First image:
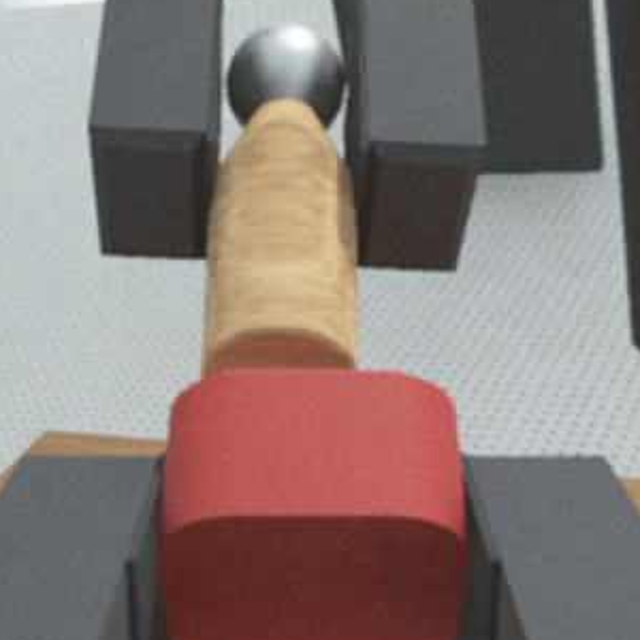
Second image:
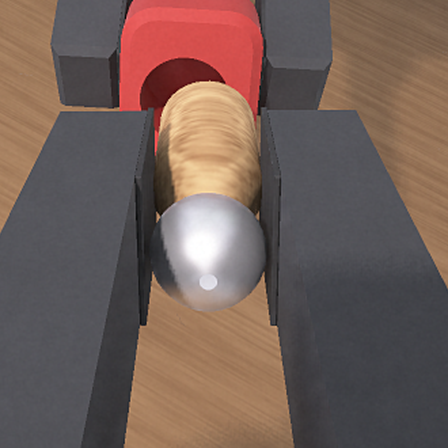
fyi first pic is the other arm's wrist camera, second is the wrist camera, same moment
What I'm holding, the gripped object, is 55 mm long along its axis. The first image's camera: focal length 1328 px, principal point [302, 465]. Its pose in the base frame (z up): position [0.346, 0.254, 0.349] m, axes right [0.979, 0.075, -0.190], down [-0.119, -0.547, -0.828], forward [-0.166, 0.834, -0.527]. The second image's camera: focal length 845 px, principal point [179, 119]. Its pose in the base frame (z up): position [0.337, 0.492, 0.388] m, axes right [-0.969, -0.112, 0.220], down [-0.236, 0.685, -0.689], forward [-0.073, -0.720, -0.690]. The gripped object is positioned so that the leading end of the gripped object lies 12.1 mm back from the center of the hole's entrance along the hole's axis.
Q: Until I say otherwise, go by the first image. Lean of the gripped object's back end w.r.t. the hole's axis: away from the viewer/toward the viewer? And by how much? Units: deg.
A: Toward, 3°
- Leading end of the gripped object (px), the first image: [279, 380]
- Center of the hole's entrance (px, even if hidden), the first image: [321, 471]
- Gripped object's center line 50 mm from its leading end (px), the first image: [285, 71]
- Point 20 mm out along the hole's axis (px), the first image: [320, 328]
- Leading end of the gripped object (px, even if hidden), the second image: [207, 124]
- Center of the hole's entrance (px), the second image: [184, 100]
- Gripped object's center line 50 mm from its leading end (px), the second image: [208, 261]
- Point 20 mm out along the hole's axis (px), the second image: [181, 143]
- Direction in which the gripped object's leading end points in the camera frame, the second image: [0.03, -0.35, 0.94]
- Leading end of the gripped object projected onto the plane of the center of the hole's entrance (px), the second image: [207, 99]
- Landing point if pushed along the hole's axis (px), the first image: [277, 469]
